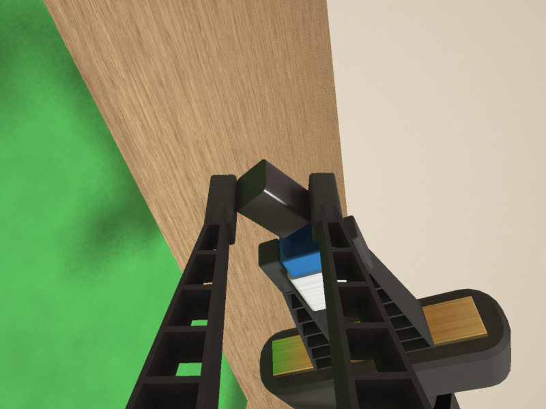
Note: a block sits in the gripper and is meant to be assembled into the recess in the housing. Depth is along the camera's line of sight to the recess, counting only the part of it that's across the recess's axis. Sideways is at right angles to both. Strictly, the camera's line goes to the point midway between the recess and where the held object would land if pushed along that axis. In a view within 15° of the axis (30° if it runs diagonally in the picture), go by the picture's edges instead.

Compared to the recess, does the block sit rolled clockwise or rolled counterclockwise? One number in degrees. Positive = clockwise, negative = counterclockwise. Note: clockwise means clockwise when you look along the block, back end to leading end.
+1

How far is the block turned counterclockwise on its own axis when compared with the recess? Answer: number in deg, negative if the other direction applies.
-1

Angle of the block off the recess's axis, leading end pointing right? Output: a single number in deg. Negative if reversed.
+21

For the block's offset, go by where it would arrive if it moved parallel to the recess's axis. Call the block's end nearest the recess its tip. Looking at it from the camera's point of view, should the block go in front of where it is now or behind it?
front

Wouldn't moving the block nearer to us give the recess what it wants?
Yes

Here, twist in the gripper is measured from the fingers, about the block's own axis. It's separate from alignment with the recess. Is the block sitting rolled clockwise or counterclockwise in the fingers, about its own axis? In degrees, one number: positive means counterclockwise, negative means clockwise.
+1

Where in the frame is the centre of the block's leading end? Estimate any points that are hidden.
(295, 214)

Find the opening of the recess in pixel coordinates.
(302, 235)

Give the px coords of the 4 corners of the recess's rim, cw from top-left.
(281, 224), (321, 212), (326, 247), (283, 259)

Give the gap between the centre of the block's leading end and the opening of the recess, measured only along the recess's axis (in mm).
12 mm

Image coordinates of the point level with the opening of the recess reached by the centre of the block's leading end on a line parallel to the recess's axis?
(304, 230)

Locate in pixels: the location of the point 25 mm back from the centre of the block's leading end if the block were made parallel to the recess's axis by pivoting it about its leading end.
(271, 173)

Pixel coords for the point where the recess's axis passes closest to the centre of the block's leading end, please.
(293, 219)
